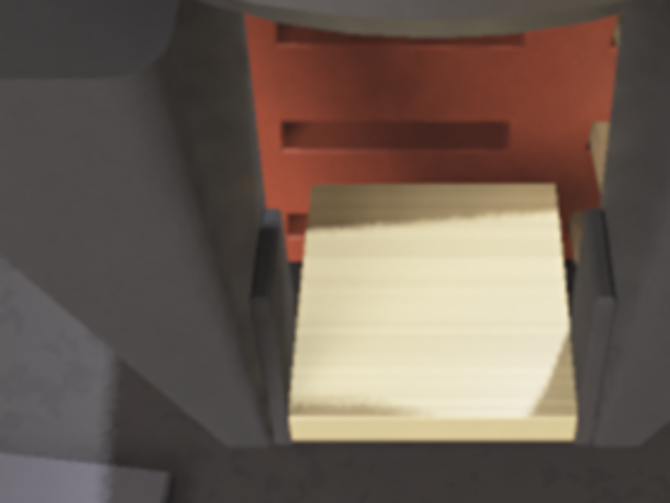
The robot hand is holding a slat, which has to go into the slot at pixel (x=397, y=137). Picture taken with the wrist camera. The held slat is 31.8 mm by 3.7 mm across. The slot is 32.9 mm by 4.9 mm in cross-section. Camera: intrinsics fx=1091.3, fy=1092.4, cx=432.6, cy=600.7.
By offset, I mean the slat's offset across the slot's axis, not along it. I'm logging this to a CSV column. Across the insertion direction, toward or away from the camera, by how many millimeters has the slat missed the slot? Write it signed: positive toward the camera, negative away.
6

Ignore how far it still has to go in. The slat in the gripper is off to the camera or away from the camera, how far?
To the camera, 6 mm.

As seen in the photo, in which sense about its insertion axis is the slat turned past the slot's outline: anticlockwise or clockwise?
anticlockwise

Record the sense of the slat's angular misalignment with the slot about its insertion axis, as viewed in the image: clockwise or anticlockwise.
anticlockwise

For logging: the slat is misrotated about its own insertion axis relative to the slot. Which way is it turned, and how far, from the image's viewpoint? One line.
counterclockwise 4 degrees

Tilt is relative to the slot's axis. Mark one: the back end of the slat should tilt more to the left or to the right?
right

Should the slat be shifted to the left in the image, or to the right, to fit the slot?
It should be shifted to the left.

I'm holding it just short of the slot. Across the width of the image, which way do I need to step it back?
To the left.

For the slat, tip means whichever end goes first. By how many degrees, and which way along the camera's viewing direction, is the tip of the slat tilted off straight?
7° away from the camera
